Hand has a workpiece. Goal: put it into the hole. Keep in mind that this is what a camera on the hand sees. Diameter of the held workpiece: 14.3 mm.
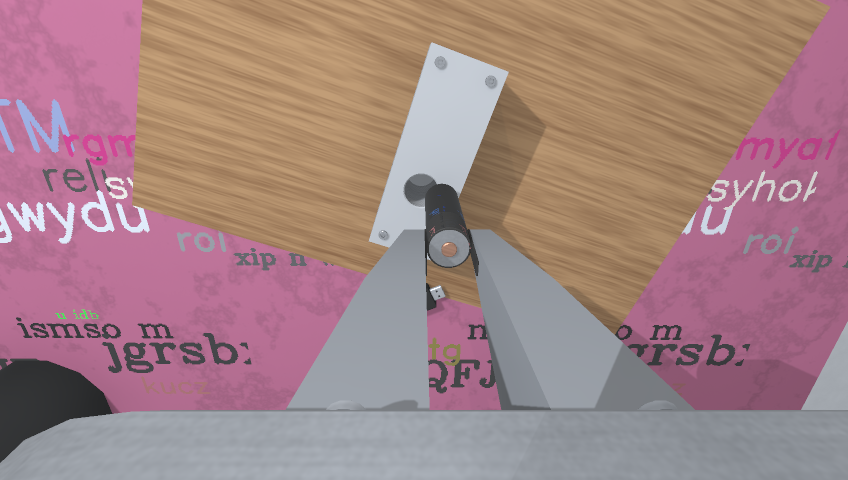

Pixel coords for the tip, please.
(441, 199)
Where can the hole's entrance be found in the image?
(421, 191)
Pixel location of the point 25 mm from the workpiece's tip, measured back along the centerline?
(444, 220)
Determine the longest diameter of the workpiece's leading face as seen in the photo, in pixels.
33 px
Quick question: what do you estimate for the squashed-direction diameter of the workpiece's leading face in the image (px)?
31 px
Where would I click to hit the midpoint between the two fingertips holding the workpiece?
(446, 235)
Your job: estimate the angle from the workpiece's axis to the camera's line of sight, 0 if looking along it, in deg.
18 degrees
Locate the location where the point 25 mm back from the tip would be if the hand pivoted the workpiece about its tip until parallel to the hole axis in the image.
(444, 220)
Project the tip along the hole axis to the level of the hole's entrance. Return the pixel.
(440, 195)
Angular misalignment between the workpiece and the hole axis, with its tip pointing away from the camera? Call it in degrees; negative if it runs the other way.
0
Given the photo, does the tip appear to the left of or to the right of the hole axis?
Right
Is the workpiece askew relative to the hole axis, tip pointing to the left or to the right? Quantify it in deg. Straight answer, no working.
0 degrees
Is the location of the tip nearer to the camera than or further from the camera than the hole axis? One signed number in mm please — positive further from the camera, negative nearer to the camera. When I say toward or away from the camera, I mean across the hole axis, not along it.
+3
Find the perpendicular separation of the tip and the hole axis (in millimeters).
9 mm
